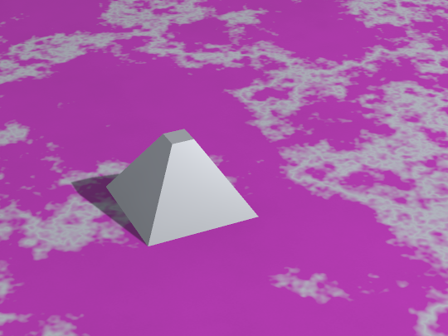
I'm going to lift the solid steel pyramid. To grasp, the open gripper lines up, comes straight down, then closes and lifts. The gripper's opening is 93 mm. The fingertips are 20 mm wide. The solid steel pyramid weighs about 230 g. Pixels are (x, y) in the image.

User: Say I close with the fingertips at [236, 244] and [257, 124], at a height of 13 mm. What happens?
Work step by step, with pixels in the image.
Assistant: Way in: clear.
The fingers overlap it by 3 mm from their tips.
They meet a corner or a slope.
That's too steep for friction to hold.
Answer: It slips out of the fingers as they lift.
